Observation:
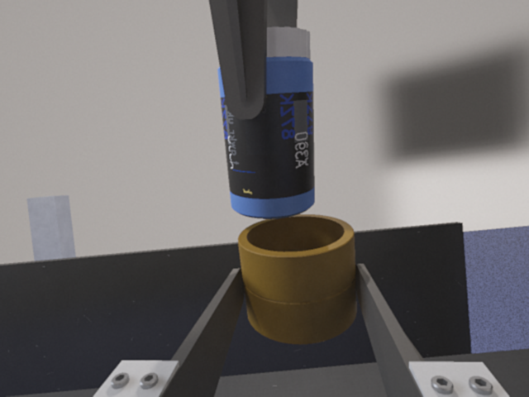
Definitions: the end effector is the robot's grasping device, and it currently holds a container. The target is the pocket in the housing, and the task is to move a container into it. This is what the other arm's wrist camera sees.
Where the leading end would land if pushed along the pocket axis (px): [274, 219]
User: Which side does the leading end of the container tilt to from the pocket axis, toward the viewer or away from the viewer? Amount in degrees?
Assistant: Away, 4 degrees
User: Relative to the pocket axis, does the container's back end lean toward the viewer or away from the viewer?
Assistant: Toward
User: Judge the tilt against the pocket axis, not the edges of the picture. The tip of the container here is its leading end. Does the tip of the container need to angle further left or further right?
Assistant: Further right
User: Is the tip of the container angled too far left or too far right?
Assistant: Too far left
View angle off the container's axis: 71 degrees
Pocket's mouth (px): [294, 231]
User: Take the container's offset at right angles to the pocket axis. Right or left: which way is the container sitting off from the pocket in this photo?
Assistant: left
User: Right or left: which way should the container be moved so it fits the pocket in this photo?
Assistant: right
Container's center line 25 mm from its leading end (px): [270, 163]
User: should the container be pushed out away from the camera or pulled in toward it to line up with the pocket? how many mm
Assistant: pulled in toward the camera, 23 mm
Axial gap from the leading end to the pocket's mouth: 9 mm
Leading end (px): [273, 204]
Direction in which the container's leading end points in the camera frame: [0.06, 0.95, 0.31]
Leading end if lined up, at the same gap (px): [293, 214]
